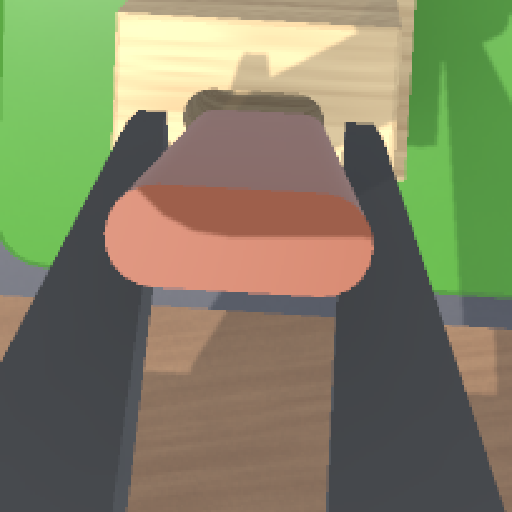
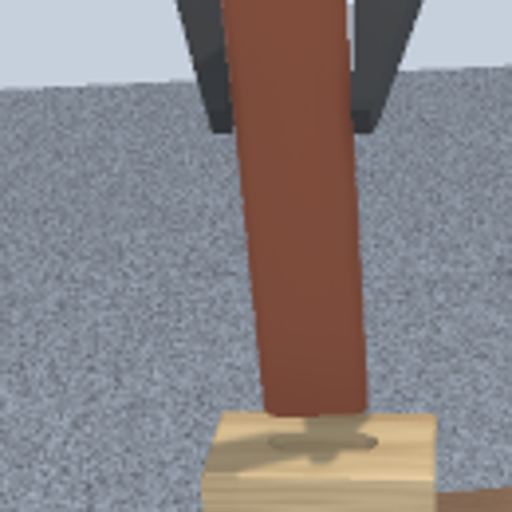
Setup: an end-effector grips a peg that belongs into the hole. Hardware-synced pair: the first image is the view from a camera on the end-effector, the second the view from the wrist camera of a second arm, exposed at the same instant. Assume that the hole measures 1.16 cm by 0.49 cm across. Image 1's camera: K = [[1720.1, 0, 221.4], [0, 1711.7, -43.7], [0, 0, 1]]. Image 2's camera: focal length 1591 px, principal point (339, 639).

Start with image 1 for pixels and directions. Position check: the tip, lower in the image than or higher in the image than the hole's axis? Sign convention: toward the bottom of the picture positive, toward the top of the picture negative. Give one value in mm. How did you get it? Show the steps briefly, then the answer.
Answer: Tip at (259, 138), hole at (253, 120)
Gap along the axis ≈ 3.8 mm
Pushed straight in, it lands at (261, 127)
Its miss has a component of 7.1 px toward the bottom of the picture
Scale that way ≈ 11.89 px/mm
Offset = 7.1 / 11.89 = 0.6 mm
Answer: 0.6

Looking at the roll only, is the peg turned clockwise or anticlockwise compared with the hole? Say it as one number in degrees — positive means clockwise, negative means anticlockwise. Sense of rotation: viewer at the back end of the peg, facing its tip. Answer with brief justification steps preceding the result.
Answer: Across its tip, its midline runs from (191, 134) to (326, 141)
Matched to the hole, that would run from (191, 134) to (326, 141)
So it's rolled about 0°
Answer: 0

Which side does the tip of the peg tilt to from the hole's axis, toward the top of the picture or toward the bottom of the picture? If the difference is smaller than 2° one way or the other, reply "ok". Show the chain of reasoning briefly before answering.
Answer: Tip at (259, 138)
50 mm back along its center line: (246, 198)
If it were straight, that would be at (207, 359)
The difference has a component of 156.9 px toward the top of the picture
At about 18.91 px/mm, that's 156.9 / 18.91 = 8.3 mm
Its back end leans asin(8.3 / 50) = 10° that way, so its tip points toward the bottom of the picture
Answer: Down

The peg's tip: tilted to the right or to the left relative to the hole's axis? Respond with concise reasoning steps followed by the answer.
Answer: Tip at (259, 138)
50 mm back along its center line: (246, 198)
If it were straight, that would be at (207, 359)
The difference has a component of 38.2 px to the right
At about 19.56 px/mm, that's 38.2 / 19.56 = 2.0 mm
Its back end leans asin(2.0 / 50) = 2° that way, so its tip points to the left
Answer: Left
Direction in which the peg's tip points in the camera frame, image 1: [0.03, 0.04, 1.00]
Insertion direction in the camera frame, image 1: [0.07, -0.12, 0.99]
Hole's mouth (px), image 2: (322, 442)
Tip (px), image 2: (315, 405)
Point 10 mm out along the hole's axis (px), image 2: (320, 349)
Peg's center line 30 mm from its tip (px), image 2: (293, 120)
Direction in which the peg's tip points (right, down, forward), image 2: [0.06, 0.77, 0.64]
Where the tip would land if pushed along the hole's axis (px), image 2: (316, 439)
